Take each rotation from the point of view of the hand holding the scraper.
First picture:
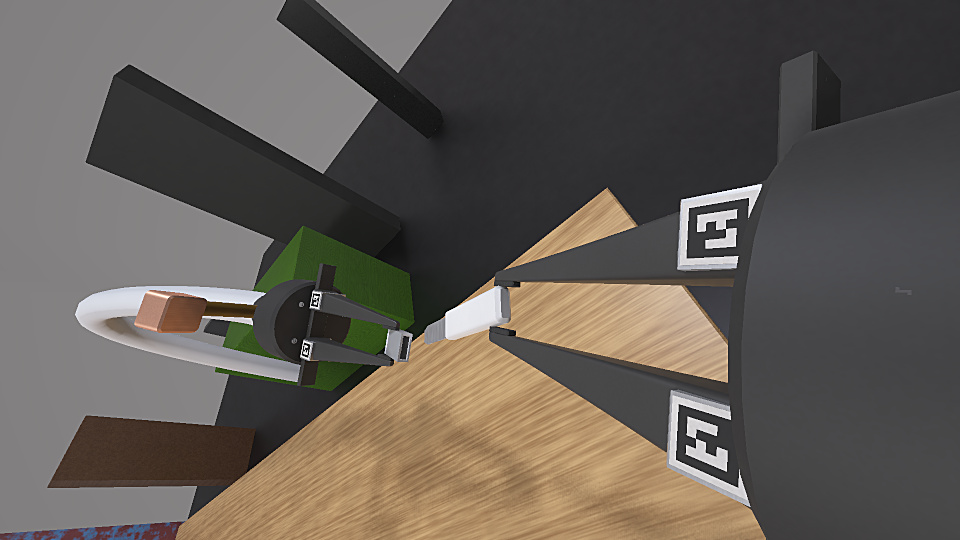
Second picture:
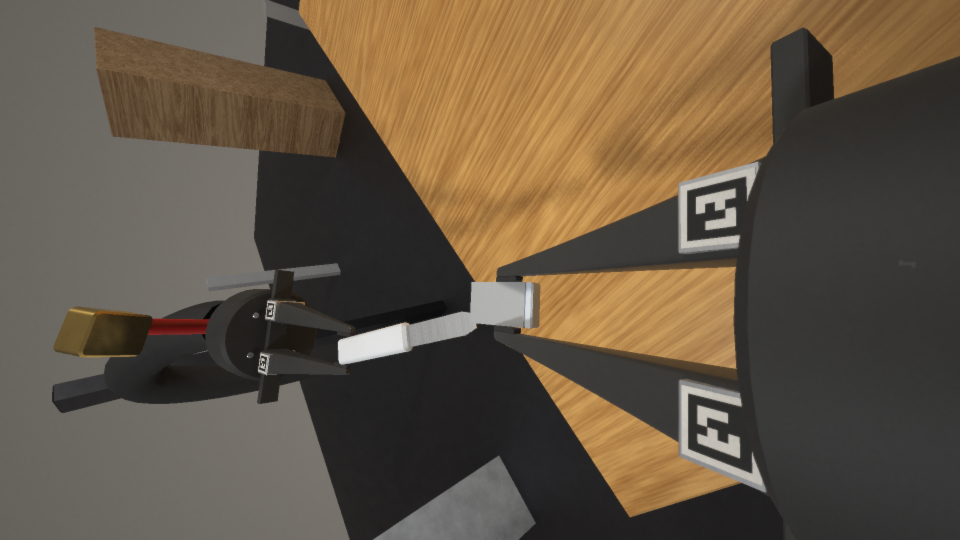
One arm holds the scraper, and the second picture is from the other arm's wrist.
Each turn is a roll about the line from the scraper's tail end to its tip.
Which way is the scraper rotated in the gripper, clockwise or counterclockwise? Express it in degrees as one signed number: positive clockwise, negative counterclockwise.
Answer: -1
